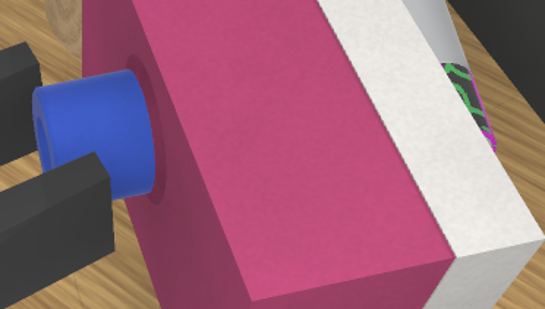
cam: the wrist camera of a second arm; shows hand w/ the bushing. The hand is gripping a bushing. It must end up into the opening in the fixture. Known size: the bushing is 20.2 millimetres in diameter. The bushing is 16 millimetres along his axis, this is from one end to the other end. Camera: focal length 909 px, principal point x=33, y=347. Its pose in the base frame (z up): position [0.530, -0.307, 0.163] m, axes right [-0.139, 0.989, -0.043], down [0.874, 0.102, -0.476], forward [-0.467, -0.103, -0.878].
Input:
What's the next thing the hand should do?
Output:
It's lined up and straight, so push it straight in.
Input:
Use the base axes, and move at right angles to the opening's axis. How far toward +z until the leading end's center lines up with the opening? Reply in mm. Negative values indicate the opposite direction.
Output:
-0.1
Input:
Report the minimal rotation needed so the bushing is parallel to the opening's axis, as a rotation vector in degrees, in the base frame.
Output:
[0, 0, 0]
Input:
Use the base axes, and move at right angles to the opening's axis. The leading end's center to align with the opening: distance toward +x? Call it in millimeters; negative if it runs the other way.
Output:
0.0
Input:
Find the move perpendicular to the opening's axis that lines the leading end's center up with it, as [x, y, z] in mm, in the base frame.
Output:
[0.0, 0.0, -0.1]
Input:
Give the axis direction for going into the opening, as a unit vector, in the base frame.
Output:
[-0.35, 0.94, 0.00]
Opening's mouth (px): x=143, y=131
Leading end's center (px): x=137, y=132
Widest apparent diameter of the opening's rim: 127 px
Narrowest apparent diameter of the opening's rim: 29 px
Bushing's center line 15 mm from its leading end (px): x=48, y=150
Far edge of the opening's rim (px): x=130, y=133
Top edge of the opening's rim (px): x=133, y=67
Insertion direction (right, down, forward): [0.98, -0.21, 0.07]
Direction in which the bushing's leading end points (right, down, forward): [0.98, -0.21, 0.06]
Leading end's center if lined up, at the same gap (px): x=137, y=132
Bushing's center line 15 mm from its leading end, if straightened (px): x=48, y=150
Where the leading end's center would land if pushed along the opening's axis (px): x=143, y=130
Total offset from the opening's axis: 0.1 mm
